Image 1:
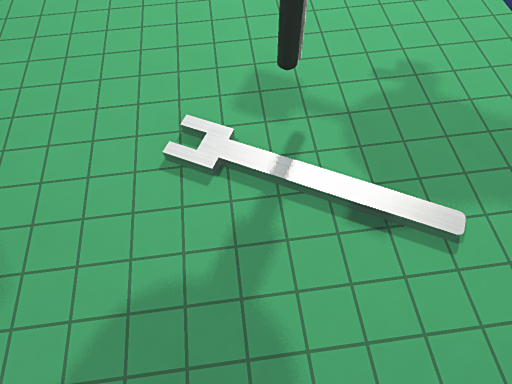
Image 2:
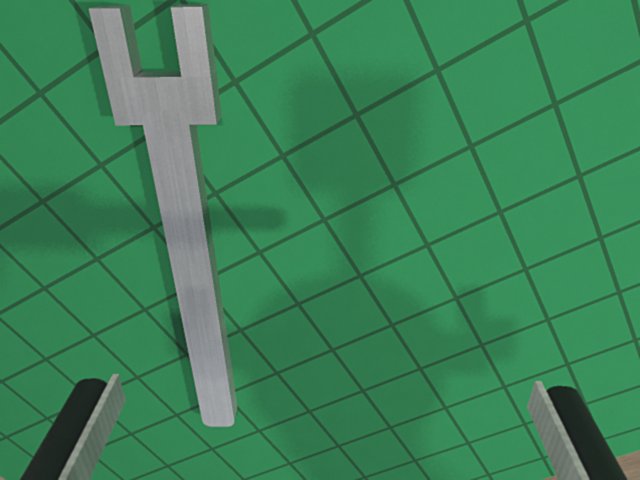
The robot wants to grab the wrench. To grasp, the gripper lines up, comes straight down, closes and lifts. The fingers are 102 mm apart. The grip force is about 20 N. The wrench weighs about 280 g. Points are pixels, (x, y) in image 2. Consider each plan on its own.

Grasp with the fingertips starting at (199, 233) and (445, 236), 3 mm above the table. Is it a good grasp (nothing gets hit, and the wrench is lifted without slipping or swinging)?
No.

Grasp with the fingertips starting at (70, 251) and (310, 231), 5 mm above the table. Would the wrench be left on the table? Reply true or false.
false

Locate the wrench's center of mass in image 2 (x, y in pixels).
(190, 242)
